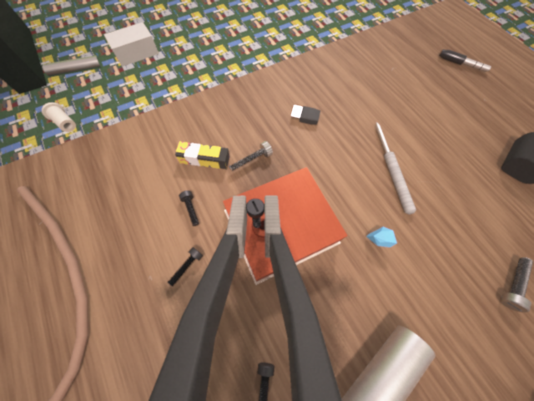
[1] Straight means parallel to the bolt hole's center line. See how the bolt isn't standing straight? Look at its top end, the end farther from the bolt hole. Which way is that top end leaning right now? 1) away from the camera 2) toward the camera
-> 1

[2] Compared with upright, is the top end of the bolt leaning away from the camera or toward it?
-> away

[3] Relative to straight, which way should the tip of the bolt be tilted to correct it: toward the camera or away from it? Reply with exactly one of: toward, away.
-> away

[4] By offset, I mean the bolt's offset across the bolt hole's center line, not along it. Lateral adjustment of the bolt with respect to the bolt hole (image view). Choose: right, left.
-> Right
